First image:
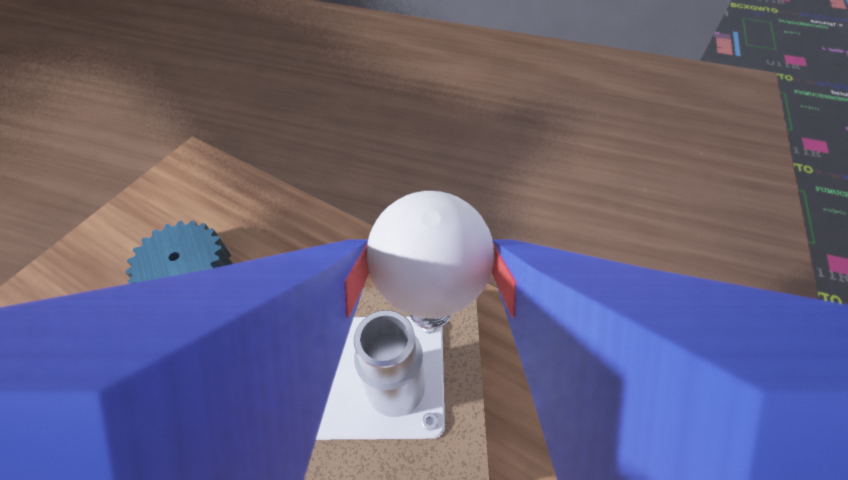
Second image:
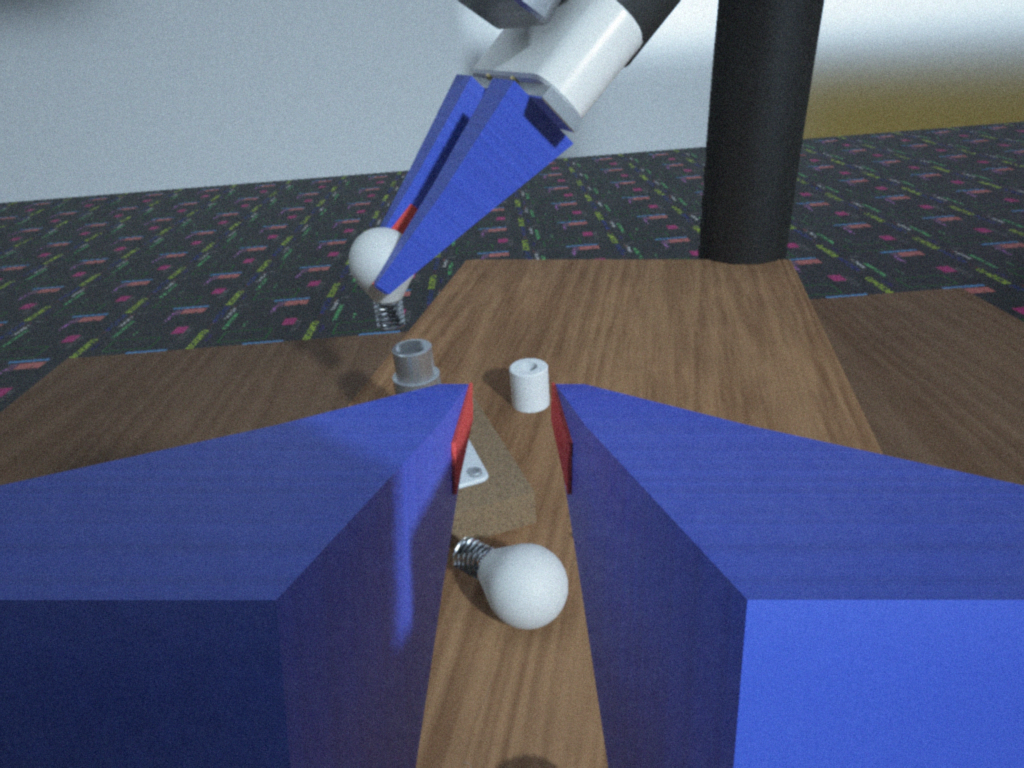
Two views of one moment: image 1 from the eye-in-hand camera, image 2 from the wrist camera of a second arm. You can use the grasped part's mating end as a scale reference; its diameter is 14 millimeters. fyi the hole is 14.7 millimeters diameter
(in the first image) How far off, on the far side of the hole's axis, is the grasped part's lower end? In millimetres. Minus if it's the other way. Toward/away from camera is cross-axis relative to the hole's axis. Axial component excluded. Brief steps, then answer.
The first image: lower end at [430, 309], hole at [384, 337]
The second image: lower end at [391, 325], hole at [411, 347]
Let g be the gap along the axis, d the offset away from the first image's camera, and s the offset to the right in the first image
s ≈ 15.0 mm
In the first image it looks 4.7 mm out along the axis: 0.4 g + 0.91 d - 0.12 s = 4.7
In the second image it looks 11.8 mm out along the axis: 0.91 g - 0.11 d + 0.4 s = 11.8
Solving: g = 6.9 mm, d = 4.1 mm
Answer: +4.1
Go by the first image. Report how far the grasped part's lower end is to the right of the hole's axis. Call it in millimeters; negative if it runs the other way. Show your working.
Lower end at [430, 309], hole at [384, 337]
Gap along the axis ≈ 6.9 mm
Pushed straight in, it lands at [430, 318]
Its miss has a component of 48.4 px right
Scale that way ≈ 3.23 px/mm
Offset = 48.4 / 3.23 = 15.0 mm
Answer: +15.0
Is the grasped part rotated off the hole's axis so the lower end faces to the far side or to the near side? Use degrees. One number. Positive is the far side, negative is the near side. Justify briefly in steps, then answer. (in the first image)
Lower end at [430, 309]
30 mm back along its center line: [430, 258]
If it were straight, that would be at [429, 254]
The difference has a component of 3.9 px to the near side
At about 3.4 px/mm, that's 3.9 / 3.4 = 1.1 mm
Its upper end leans asin(1.1 / 30) = 2° that way, so its lower end points to the far side
Answer: +2
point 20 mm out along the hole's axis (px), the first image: [377, 308]
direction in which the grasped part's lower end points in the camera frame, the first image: [0.00, 0.54, 0.84]
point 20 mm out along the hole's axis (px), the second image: [405, 307]
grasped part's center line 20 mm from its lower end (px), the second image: [386, 286]
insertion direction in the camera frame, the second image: [0.07, 0.87, 0.48]
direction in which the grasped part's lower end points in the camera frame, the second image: [0.04, 0.89, 0.46]
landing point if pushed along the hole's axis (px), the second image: [393, 338]
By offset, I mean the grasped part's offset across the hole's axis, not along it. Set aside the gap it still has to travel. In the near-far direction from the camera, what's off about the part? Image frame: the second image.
It's too far from the camera.
